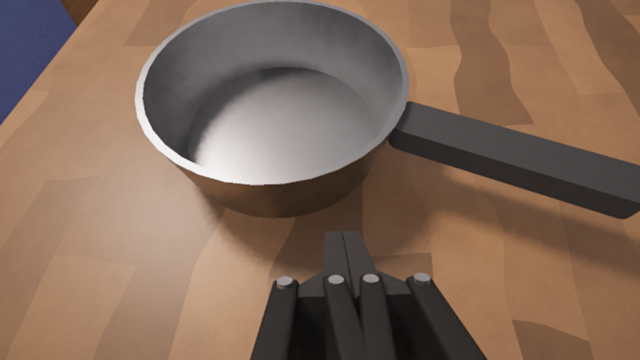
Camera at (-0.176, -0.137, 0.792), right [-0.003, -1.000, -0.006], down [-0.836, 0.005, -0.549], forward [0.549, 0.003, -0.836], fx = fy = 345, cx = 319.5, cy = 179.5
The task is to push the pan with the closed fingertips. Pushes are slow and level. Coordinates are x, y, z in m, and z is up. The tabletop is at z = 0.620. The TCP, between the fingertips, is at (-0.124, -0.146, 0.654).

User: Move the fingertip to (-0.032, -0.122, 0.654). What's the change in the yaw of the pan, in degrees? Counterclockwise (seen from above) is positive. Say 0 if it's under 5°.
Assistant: 0
